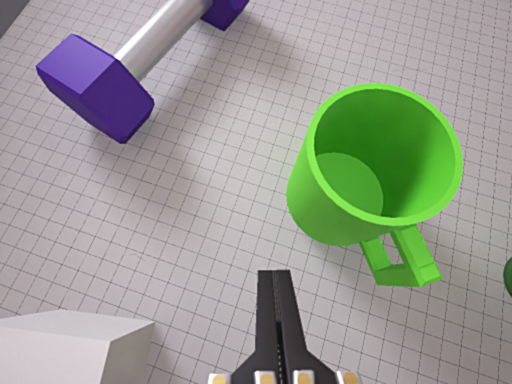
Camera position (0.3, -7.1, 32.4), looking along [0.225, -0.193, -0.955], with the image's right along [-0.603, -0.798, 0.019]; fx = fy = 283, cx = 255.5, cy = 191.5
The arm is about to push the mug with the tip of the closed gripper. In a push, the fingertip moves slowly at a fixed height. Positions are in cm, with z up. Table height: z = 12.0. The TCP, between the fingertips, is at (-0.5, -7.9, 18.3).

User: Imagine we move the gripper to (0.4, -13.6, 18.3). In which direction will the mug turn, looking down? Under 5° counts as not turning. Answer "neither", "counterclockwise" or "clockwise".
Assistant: neither
